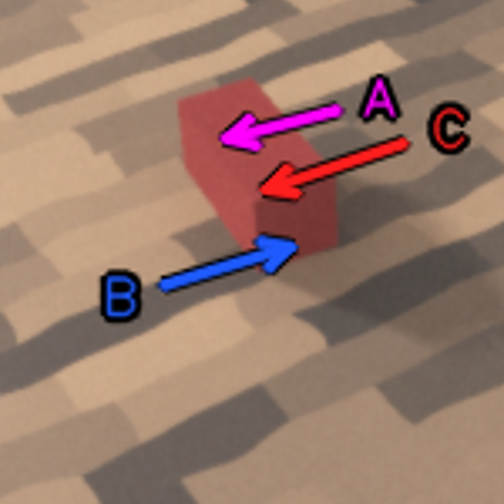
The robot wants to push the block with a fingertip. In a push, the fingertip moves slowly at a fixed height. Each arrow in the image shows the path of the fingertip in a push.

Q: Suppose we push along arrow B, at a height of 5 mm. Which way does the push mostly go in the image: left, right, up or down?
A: right

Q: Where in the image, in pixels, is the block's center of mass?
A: (255, 171)

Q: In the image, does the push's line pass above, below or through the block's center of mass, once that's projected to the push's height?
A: Below it

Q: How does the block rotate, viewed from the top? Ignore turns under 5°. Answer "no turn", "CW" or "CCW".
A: CCW
